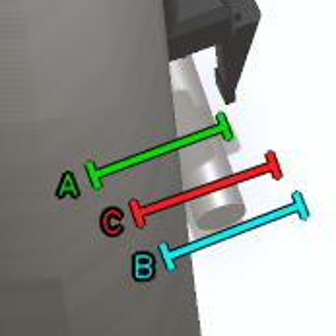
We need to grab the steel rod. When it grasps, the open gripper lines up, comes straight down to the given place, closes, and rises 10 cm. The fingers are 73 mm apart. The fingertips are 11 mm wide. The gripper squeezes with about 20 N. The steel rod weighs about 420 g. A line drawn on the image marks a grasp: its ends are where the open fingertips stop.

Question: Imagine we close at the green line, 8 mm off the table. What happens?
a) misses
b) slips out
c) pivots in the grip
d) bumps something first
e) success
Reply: e
